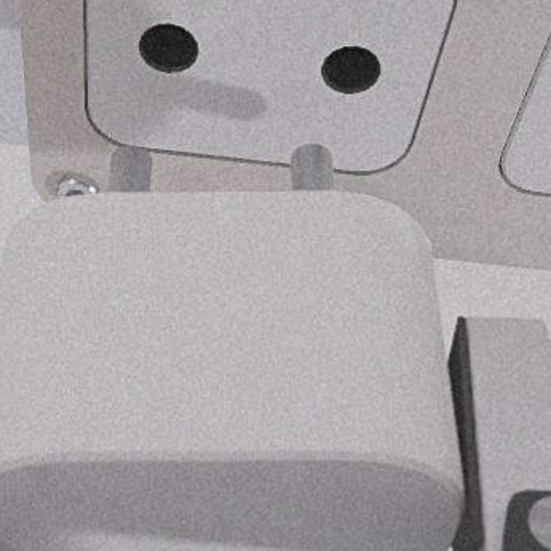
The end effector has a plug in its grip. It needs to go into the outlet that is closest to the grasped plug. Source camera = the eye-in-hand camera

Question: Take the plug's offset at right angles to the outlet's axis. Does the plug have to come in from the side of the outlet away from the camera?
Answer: Yes
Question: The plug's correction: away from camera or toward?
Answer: Toward the camera.
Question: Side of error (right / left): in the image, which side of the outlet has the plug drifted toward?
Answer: Left
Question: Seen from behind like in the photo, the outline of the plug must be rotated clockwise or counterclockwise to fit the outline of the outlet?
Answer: clockwise
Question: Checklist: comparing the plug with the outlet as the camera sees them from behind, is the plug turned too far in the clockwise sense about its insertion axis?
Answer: No
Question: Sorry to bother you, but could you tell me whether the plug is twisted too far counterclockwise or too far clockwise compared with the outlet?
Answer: Counterclockwise
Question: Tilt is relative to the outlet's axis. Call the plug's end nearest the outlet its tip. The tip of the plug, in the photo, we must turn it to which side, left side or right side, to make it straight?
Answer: right
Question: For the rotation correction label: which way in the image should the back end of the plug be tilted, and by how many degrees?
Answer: Left, 2°
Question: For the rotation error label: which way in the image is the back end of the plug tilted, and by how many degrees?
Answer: Right, 2°
